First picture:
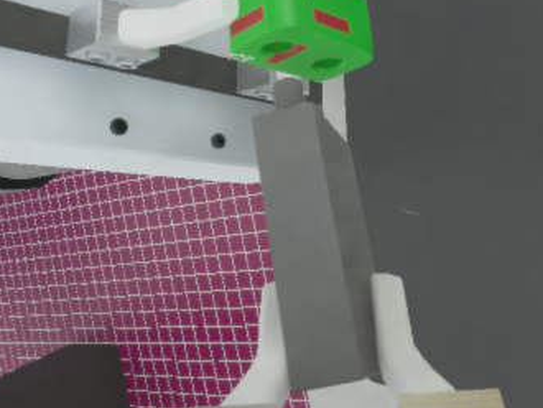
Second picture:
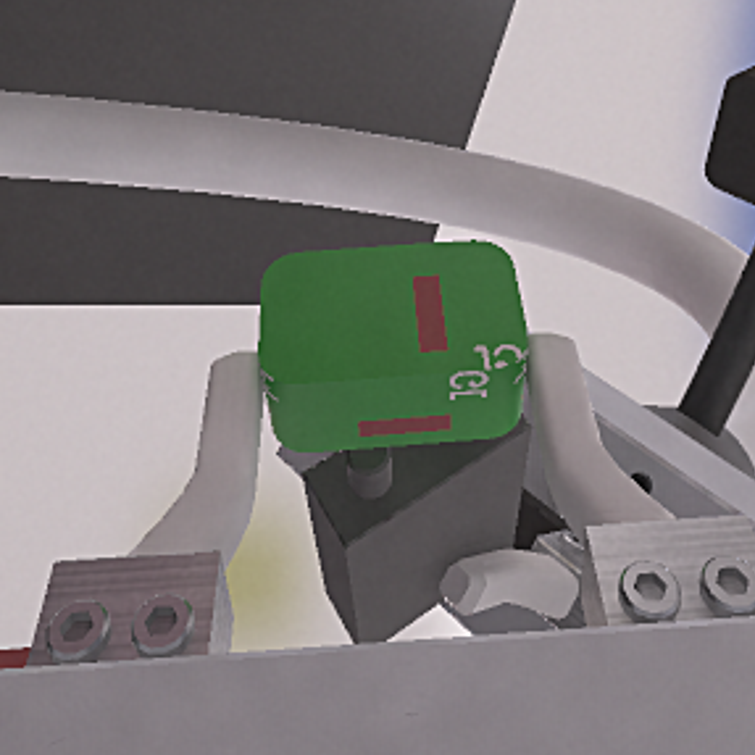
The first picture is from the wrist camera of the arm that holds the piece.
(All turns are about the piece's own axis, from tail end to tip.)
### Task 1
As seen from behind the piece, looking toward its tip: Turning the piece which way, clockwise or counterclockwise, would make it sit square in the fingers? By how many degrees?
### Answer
Clockwise, 14 degrees
